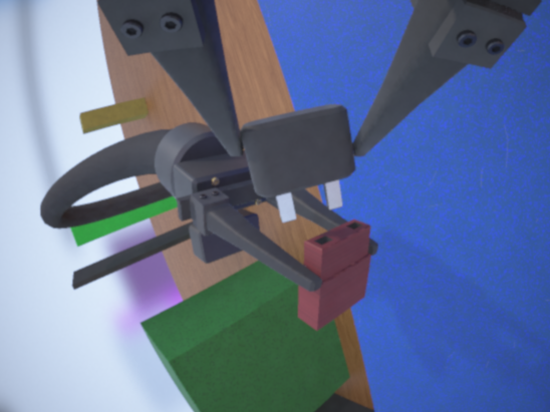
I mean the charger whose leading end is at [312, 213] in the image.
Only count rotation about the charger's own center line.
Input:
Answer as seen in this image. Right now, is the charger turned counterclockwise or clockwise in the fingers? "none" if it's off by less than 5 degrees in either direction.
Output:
counterclockwise

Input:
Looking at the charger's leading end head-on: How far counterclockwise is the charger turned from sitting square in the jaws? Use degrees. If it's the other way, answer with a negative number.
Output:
-9

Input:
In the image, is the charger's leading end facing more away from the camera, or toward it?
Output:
away

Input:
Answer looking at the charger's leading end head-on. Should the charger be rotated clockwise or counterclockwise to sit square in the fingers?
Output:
counterclockwise
